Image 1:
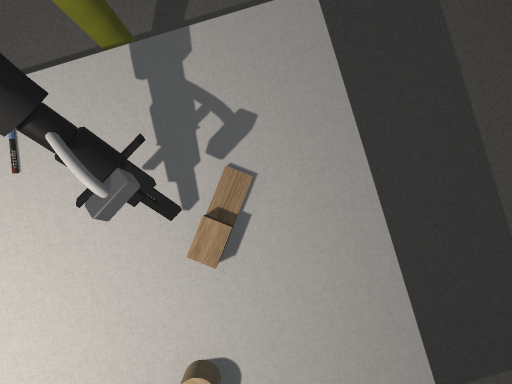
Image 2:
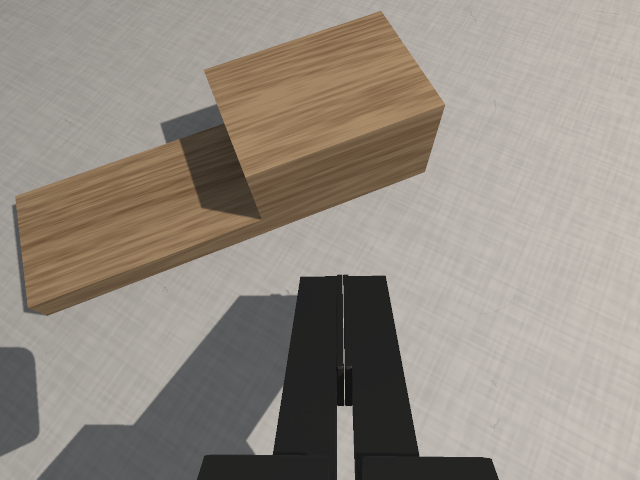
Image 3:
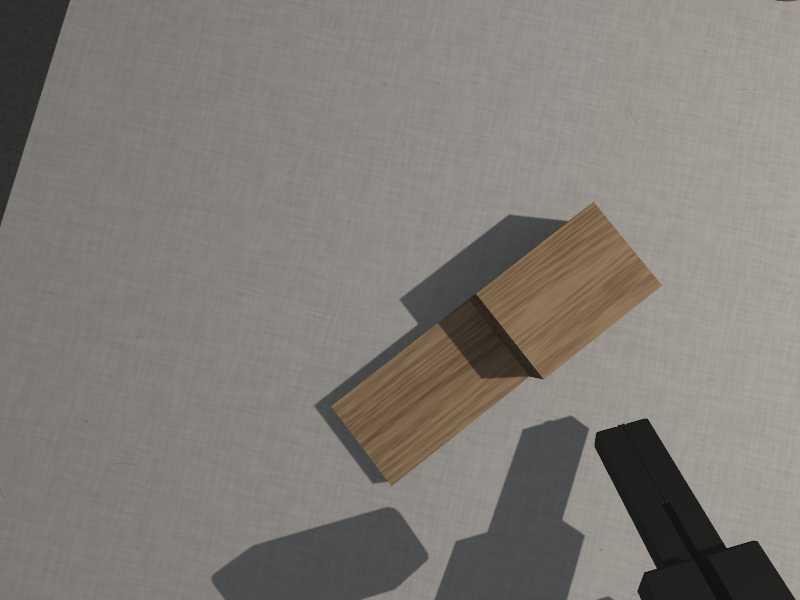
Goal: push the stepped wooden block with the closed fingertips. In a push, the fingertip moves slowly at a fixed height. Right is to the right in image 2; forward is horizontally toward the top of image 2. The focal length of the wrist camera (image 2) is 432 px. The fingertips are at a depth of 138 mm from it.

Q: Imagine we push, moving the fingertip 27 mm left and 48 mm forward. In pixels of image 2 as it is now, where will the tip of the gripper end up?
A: [266, 167]

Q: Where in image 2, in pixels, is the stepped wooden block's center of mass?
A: [275, 147]

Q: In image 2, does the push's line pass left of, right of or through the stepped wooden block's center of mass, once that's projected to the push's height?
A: Left of it

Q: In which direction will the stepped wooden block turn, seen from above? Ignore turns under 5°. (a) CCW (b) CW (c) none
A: b
